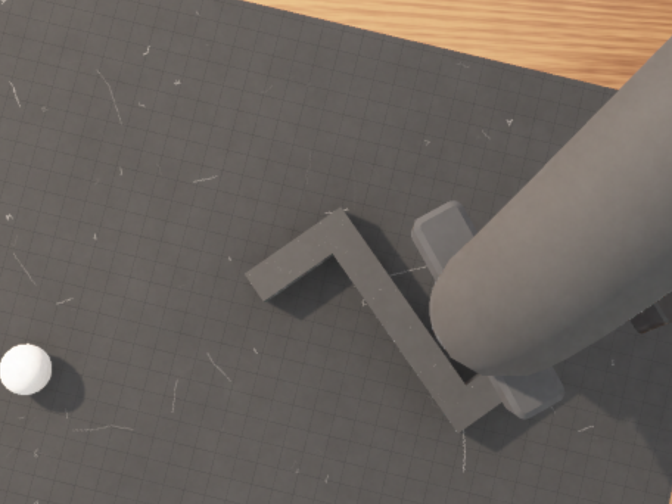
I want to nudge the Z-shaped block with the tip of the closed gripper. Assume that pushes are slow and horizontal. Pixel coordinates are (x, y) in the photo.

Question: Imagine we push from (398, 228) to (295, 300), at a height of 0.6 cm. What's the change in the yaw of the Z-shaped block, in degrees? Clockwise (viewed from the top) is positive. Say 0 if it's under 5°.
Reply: -33
